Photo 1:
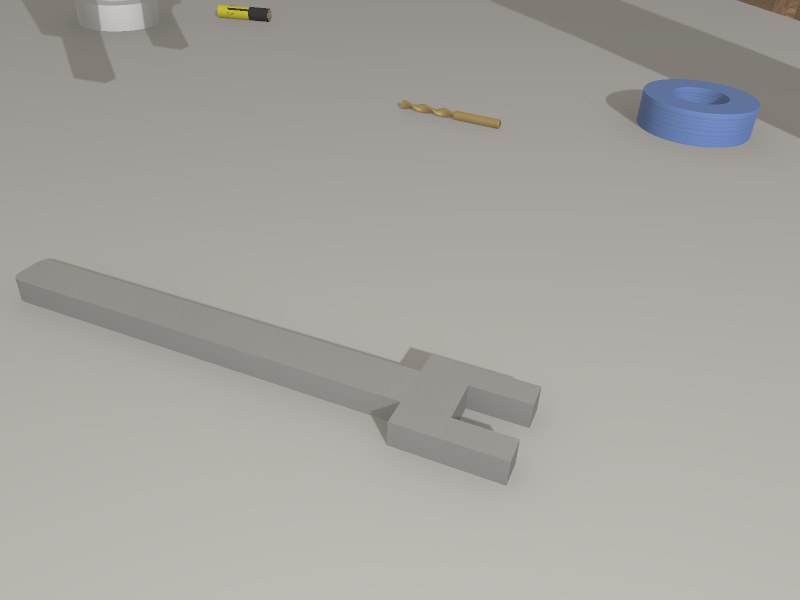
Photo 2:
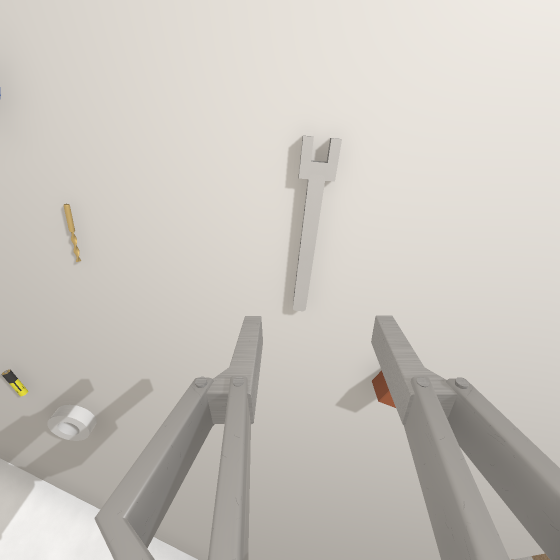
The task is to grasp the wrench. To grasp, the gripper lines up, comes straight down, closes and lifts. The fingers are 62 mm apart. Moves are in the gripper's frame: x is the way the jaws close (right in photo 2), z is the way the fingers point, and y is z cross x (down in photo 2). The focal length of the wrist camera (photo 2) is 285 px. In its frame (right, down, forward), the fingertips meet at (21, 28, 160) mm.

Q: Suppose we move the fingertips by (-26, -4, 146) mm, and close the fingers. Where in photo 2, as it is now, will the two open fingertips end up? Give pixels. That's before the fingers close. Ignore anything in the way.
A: (247, 233) and (309, 232)

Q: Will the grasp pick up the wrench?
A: No
